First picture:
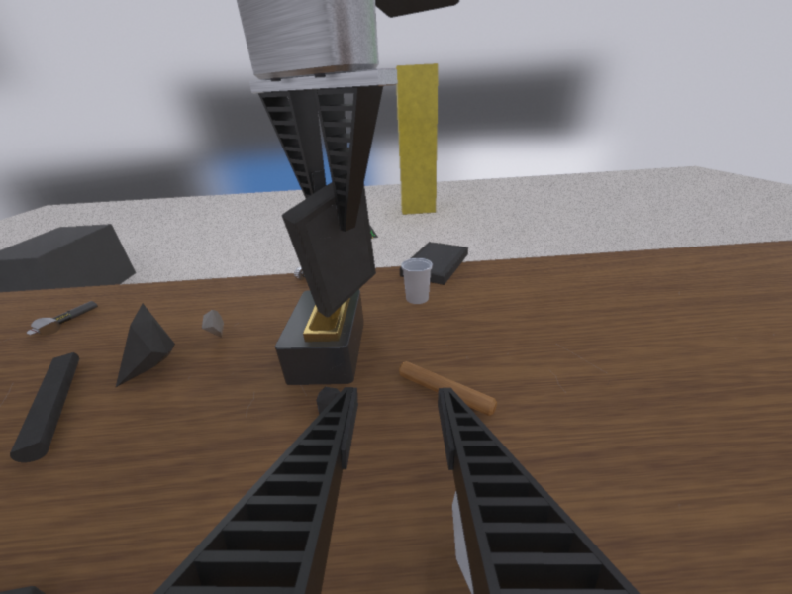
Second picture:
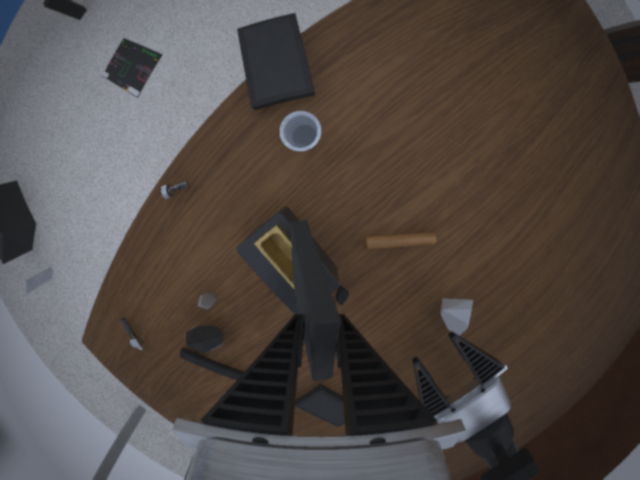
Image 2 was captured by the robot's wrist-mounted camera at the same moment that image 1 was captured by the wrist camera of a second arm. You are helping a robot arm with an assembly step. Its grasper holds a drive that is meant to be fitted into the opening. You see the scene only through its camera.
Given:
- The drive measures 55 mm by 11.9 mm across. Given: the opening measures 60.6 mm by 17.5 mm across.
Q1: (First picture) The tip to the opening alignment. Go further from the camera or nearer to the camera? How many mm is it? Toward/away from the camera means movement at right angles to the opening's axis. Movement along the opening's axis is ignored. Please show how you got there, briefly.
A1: The first picture: tip at [348, 291], opening at [329, 306]
The second picture: tip at [299, 253], opening at [292, 267]
Let g be the gap along the axis, d the offset away from the first picture's camera, and s the offset to the right in the first picture
s ≈ 15.8 mm
In the first picture it looks 8.7 mm out along the axis: 0.86 g + 0.51 d - 0.02 s = 8.7
In the second picture it looks 1.9 mm across the axis (right is positive): -0.94 d + 0.34 s = 1.9
Solving: g = 8.3 mm, d = 3.7 mm
=> 3.7 mm nearer
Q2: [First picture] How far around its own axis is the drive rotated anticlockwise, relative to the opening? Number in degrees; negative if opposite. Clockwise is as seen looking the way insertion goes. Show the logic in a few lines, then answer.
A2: Across its tip, its midline runs from [323, 314] to [370, 271]
Matched to the opening, that would run from [344, 319] to [351, 266]
So it's rolled about 38° clockwise
=> -38
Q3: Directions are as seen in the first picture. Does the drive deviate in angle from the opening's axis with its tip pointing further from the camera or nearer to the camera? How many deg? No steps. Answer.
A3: 20° further
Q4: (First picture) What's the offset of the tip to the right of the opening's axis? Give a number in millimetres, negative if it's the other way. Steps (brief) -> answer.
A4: Tip at [348, 291], opening at [329, 306]
Gap along the axis ≈ 8.2 mm
Pushed straight in, it lands at [349, 300]
Its miss has a component of 20.7 px to the right
Scale that way ≈ 1.31 px/mm
Offset = 20.7 / 1.31 = 15.8 mm
=> +15.8
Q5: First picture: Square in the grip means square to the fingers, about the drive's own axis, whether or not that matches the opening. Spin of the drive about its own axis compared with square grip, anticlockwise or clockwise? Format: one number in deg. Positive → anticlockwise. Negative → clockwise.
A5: -1
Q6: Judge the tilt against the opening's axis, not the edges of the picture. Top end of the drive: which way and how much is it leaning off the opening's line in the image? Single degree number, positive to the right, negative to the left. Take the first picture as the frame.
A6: -4°
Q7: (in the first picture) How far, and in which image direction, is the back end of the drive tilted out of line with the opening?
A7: 4° to the left
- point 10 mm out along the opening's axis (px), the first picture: [327, 295]
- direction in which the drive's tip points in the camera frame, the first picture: [0.04, 0.63, 0.77]
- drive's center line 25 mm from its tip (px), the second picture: [304, 275]
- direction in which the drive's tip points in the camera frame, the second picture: [-0.19, -0.55, 0.81]
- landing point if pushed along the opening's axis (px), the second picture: [300, 249]
